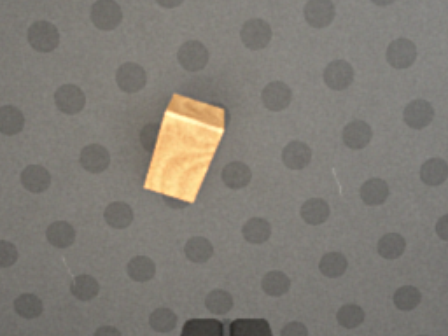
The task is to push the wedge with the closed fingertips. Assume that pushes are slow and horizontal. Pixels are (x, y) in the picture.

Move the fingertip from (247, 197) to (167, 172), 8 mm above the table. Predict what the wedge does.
It slides, and turns clockwise by about 45° (seen from above).

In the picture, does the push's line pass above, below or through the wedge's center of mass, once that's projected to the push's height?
Below it

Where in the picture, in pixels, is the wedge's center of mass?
(186, 142)

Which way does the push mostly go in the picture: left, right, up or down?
left
